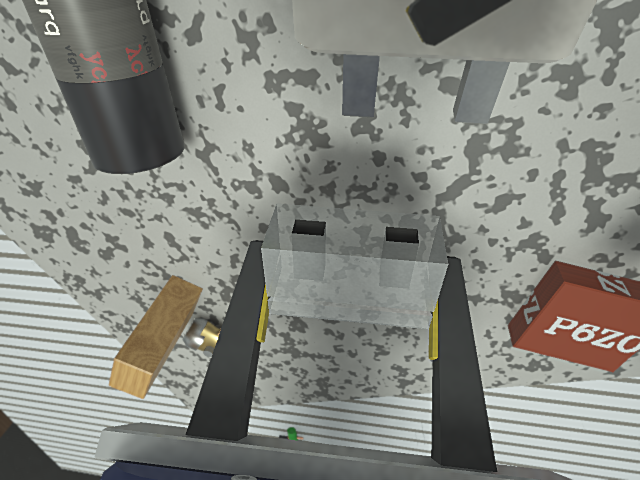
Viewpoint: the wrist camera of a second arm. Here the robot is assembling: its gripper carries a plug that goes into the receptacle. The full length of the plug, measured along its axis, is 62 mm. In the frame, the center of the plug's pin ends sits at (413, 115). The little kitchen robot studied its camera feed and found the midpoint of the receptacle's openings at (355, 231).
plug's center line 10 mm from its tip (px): (422, 67)
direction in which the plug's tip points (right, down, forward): [0.01, 0.63, 0.77]
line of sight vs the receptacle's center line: 49.9 deg
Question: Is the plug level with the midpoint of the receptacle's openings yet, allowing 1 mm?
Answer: no
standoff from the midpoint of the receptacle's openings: 27.1 mm
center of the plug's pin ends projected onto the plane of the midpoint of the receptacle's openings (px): (395, 221)
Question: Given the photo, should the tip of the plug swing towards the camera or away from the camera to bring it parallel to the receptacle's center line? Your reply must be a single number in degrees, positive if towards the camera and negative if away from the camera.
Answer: +10.4
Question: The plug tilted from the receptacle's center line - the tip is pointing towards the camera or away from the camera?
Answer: away
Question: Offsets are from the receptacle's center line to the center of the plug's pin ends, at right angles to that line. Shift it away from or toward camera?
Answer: Toward
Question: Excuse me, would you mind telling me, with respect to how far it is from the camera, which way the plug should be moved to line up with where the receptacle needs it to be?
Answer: Nearer the camera
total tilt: 10.4 deg
